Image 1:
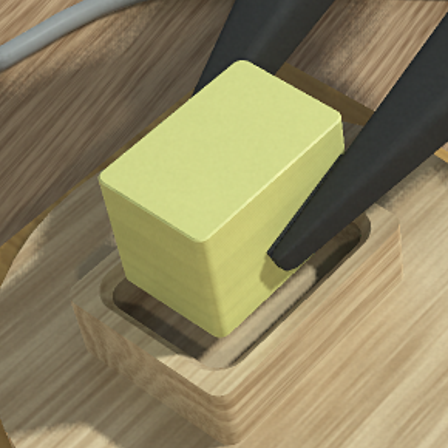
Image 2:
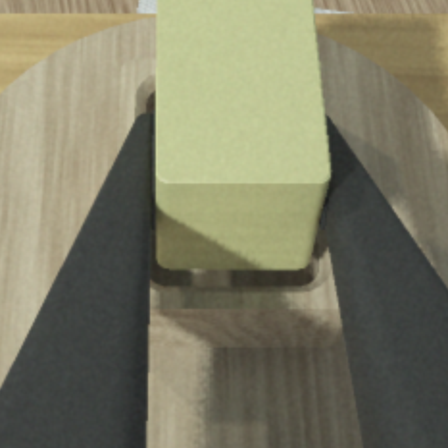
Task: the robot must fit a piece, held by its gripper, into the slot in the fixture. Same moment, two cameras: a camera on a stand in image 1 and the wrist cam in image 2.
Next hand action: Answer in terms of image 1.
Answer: It's lined up and straight, so guide it straight in.
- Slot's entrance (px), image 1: (237, 257)
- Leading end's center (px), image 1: (240, 245)
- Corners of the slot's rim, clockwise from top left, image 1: (100, 290), (253, 157), (369, 225), (219, 369)
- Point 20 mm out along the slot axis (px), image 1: (223, 185)
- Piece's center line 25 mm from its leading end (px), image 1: (222, 152)
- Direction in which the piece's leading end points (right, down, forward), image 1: [0.00, 0.65, 0.76]
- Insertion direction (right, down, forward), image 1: [0.00, 0.65, 0.76]
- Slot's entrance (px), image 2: (229, 173)
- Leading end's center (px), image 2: (229, 173)
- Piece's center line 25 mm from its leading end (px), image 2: (238, 84)
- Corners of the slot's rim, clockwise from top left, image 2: (146, 79), (304, 79), (323, 281), (143, 281)
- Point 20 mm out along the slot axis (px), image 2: (235, 106)
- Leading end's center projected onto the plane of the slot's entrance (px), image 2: (229, 180)
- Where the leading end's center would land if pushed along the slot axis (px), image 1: (242, 253)

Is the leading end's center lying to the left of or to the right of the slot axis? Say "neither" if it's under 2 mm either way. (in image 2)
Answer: neither
